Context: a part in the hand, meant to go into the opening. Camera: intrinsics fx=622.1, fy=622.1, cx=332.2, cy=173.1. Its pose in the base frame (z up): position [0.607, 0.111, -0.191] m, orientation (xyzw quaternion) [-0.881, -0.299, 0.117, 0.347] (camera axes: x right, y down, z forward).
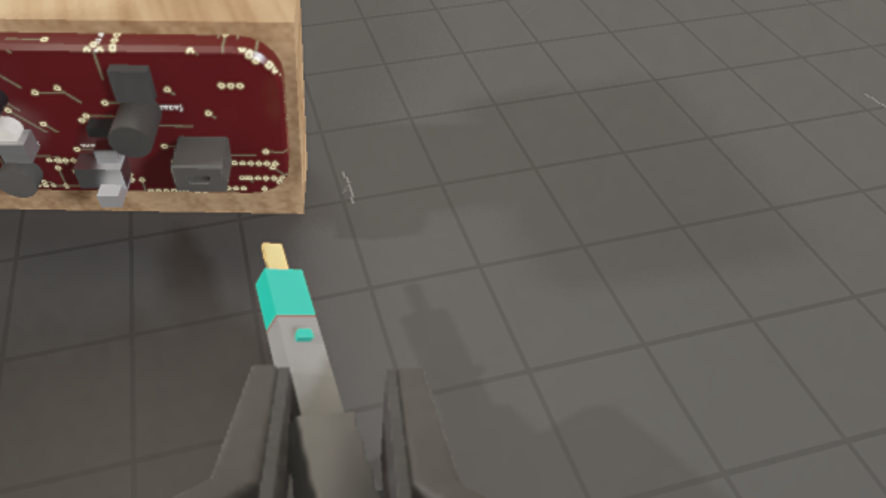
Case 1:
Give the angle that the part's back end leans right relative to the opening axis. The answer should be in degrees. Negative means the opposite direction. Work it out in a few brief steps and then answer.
Tip at (270, 246)
30 mm back along its center line: (312, 404)
If it were straight, that would be at (252, 412)
The difference has a component of 57.3 px right
At about 6.79 px/mm, that's 57.3 / 6.79 = 8.4 mm
Its back end leans asin(8.4 / 30) = 16° that way, so its tip points left
So: 16
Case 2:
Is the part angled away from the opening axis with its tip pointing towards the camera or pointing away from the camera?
away
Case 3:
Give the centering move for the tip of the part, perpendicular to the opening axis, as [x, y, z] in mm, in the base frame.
[-11.1, -8.2, 5.6]
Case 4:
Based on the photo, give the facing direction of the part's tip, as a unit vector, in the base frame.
[-0.80, 0.60, -0.01]
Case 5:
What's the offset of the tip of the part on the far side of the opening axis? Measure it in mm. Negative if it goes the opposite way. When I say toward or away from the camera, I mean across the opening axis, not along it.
2.5
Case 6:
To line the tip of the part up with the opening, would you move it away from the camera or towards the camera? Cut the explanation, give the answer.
towards
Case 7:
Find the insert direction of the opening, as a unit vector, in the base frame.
[-0.59, 0.81, 0.00]
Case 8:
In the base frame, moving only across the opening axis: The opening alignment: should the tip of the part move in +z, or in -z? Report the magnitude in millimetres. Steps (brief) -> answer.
Move right ≈ -14.7 mm, along [0.79, 0.58, -0.21]
Move away from the camera ≈ -2.5 mm, along [-0.17, -0.13, -0.98]
z: -14.7 × -0.21 + -2.5 × -0.98 = 5.5 mm
So: 5.5 mm +z
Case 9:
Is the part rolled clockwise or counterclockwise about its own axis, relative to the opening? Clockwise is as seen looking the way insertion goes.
clockwise
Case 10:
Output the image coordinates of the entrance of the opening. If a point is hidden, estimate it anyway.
(198, 180)
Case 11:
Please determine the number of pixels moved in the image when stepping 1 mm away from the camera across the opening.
3.6
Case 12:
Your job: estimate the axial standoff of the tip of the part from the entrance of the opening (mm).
10.6
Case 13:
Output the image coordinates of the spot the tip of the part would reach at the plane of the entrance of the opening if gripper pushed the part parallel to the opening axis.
(275, 201)
